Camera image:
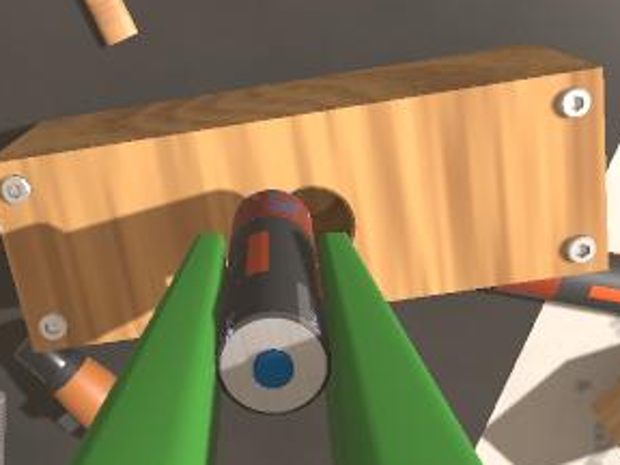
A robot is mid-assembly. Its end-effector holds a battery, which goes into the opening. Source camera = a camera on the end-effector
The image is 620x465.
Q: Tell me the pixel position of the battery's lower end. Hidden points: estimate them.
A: [271, 226]

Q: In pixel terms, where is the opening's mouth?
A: [311, 228]

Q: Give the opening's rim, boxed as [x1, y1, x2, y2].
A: [270, 188, 352, 266]

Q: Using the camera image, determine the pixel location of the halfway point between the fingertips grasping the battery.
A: [272, 279]

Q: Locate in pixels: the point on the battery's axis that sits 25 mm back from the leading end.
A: [272, 282]

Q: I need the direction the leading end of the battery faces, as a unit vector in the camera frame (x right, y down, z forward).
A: [0.00, -0.33, 0.95]

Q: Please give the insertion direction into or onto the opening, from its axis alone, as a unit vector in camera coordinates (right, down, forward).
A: [0.00, -0.31, 0.95]

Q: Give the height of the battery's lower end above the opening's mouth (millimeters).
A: 9.0

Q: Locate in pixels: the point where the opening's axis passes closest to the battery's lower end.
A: [313, 244]

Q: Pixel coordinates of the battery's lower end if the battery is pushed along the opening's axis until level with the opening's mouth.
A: [271, 211]

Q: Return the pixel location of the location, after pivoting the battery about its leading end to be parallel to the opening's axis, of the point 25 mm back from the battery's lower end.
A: [271, 280]

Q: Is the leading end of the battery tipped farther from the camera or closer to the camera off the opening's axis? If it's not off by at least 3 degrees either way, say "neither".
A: neither

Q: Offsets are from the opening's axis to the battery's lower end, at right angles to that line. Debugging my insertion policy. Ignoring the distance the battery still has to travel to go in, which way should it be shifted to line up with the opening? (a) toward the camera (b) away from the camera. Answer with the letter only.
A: b

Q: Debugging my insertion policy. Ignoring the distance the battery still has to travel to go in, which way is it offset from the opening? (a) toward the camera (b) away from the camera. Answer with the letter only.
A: a
